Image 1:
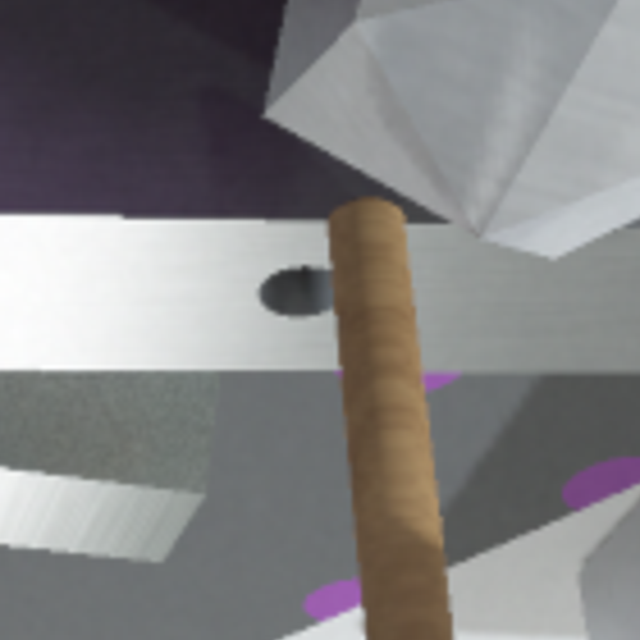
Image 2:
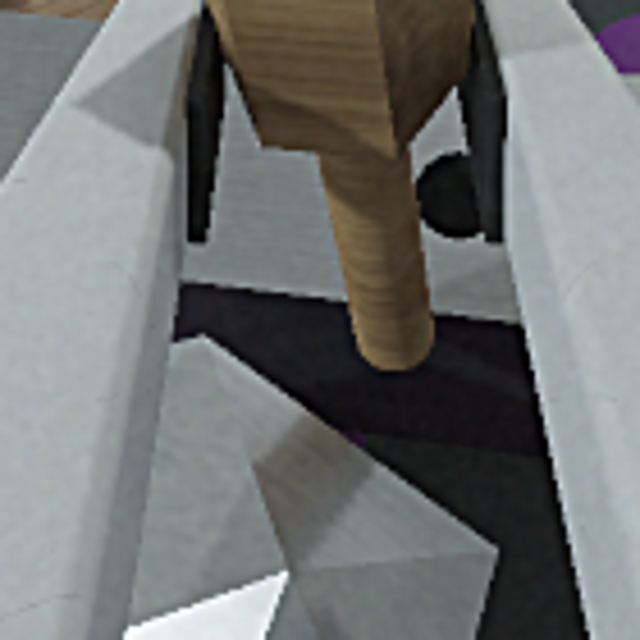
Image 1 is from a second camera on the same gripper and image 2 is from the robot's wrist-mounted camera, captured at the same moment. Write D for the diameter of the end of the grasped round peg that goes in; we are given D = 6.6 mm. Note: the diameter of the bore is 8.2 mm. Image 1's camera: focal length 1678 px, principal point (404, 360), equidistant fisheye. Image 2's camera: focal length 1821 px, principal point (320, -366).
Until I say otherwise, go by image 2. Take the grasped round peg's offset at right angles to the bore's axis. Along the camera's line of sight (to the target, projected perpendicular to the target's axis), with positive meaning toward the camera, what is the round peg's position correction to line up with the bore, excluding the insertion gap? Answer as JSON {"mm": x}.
{"mm": -12.1}
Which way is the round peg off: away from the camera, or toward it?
toward
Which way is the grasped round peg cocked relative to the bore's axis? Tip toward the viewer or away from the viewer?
toward
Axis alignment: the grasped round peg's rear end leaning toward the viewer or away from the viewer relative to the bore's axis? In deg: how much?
2 deg away
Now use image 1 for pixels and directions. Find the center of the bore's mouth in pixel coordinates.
(302, 292)
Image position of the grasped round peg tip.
(364, 214)
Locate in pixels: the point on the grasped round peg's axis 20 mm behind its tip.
(386, 418)
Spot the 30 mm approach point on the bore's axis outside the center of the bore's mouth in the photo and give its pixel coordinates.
(325, 586)
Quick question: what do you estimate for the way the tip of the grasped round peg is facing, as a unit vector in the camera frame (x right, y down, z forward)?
[-0.10, -0.86, 0.51]
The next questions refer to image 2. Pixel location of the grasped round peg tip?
(395, 335)
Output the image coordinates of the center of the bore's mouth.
(459, 194)
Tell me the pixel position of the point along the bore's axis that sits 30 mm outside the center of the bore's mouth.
(444, 36)
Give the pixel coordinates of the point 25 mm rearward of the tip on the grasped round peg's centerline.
(373, 207)
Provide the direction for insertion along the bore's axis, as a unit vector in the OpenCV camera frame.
[0.10, 0.64, 0.76]
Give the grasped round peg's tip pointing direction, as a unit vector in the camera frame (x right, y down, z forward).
[0.10, 0.67, 0.74]
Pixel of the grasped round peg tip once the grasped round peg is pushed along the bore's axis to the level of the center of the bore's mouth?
(396, 340)
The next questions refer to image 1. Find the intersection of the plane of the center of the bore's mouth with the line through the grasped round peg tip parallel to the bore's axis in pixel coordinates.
(363, 202)
